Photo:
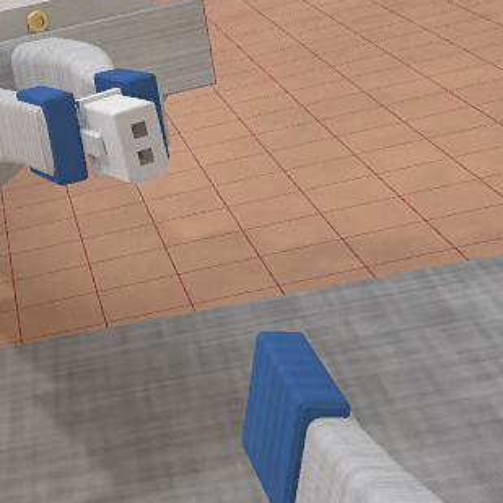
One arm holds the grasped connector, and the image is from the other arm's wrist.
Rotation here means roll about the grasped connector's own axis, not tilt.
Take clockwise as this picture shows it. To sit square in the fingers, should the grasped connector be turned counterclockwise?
no
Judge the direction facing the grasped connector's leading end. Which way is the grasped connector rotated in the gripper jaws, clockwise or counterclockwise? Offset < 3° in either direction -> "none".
counterclockwise
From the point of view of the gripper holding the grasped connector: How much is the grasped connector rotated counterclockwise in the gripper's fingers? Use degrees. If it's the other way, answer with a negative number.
-4
